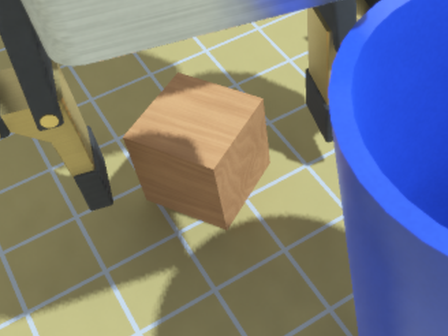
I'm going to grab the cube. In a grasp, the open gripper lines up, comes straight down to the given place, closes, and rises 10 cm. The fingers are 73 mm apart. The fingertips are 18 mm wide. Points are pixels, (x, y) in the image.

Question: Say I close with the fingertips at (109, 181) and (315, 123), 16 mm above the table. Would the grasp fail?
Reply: No.
